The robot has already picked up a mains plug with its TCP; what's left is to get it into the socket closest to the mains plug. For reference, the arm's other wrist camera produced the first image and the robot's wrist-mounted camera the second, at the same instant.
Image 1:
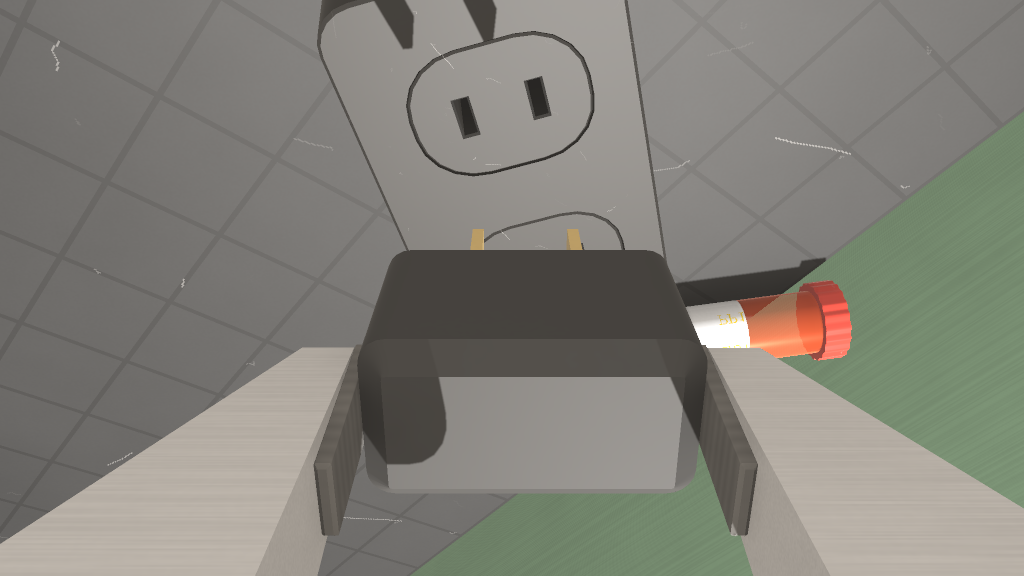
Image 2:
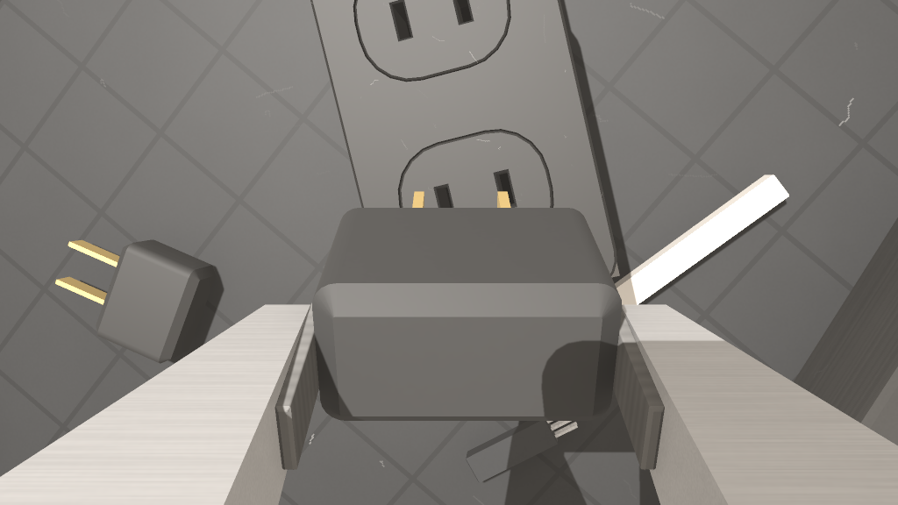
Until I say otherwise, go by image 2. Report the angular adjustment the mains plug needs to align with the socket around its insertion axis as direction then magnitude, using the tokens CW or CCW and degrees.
CCW 15

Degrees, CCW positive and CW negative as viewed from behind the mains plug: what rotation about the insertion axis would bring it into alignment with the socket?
15°

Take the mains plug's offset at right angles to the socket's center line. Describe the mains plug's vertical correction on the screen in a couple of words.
Move it up

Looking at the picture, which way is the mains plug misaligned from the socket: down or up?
Down

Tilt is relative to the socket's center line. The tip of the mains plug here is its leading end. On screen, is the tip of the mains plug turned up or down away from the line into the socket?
up

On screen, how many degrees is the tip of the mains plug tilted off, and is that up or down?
19°, up

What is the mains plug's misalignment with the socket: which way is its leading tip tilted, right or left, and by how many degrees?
Left, 6 degrees
